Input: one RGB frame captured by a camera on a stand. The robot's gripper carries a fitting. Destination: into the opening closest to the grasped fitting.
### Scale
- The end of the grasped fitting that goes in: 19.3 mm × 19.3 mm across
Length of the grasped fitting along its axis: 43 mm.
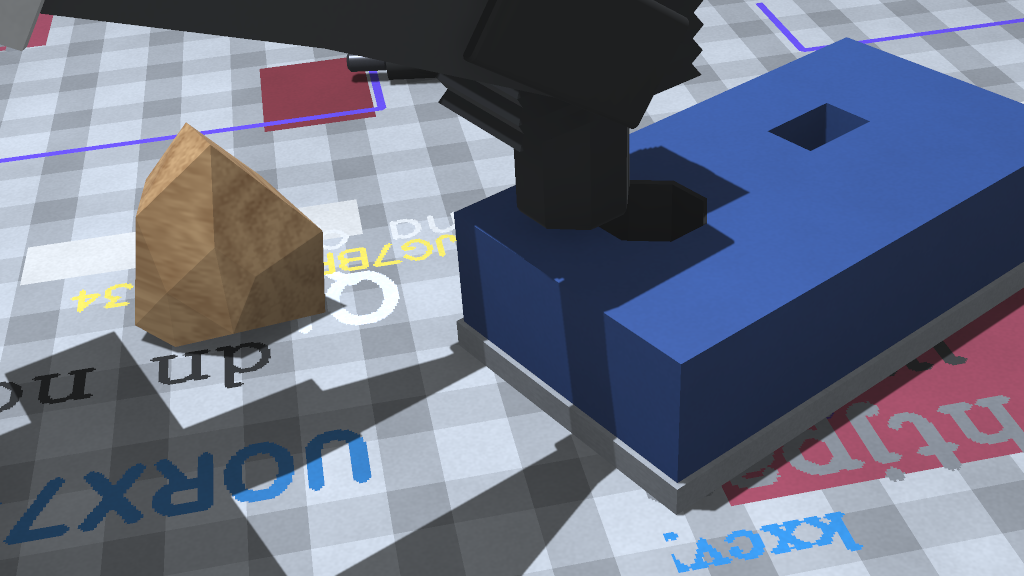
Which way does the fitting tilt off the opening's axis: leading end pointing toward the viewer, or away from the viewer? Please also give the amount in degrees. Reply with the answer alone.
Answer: 0°

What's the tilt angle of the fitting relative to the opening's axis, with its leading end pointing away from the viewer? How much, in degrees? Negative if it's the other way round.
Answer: 0
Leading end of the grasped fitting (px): (573, 201)
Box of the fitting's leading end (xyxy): [520, 174, 626, 229]
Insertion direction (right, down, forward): [0.05, 0.81, 0.58]
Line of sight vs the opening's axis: 58°
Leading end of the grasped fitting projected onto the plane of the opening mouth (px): (574, 212)
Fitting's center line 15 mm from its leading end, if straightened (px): (571, 126)
